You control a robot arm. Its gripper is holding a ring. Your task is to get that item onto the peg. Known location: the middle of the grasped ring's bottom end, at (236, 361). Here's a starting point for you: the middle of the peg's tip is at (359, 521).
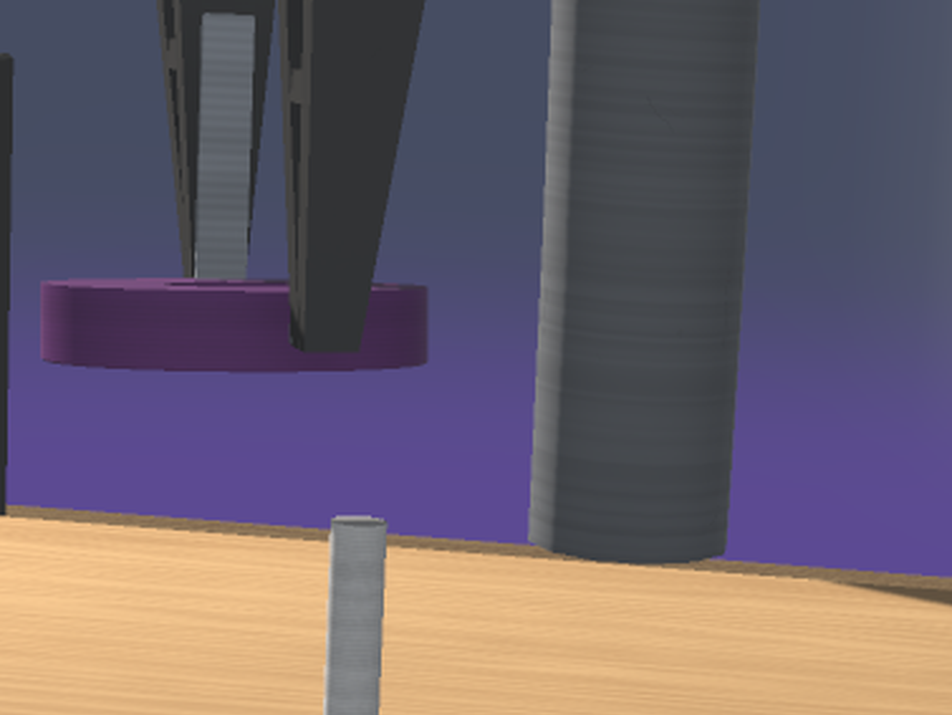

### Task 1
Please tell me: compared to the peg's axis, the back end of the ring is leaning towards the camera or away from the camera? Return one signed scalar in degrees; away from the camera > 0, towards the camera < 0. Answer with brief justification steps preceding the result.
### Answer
If it were straight, the ring would be seen about 82° from end-on
It's seen about 87° from end-on
Its back end leans 87 - 82 = 5° away from the camera, so its leading end points towards the camera
So: 5

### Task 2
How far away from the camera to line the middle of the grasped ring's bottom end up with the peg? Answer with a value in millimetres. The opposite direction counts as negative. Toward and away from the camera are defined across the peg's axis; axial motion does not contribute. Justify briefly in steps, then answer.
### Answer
Leading end at (236, 361), peg at (359, 521)
Gap along the axis ≈ 16.2 mm
Pushed straight on, it lands at (231, 511)
Its miss has a component of 4.3 px away from the camera
Scale that way ≈ 1.71 px/mm
Offset = 4.3 / 1.71 = 2.5 mm
So: -2.5

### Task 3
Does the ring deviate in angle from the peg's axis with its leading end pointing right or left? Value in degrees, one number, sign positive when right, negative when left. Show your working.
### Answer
Leading end at (236, 361)
10 mm back along its center line: (236, 265)
If it were straight, that would be at (239, 266)
The difference has a component of 3.7 px left
At about 9.63 px/mm, that's 3.7 / 9.63 = 0.4 mm
Its back end leans asin(0.4 / 10) = 2° that way, so its leading end points right
So: 2

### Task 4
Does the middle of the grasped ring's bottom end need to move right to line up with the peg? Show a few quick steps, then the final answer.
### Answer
Leading end at (236, 361), peg at (359, 521)
Gap along the axis ≈ 16.2 mm
Pushed straight on, it lands at (231, 511)
Its miss has a component of 127.5 px left
Scale that way ≈ 9.46 px/mm
Offset = 127.5 / 9.46 = 13.5 mm
So: Yes
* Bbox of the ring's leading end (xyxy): [42, 351, 428, 372]
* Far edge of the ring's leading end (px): (241, 351)
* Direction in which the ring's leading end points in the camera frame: [-0.02, 0.99, 0.14]
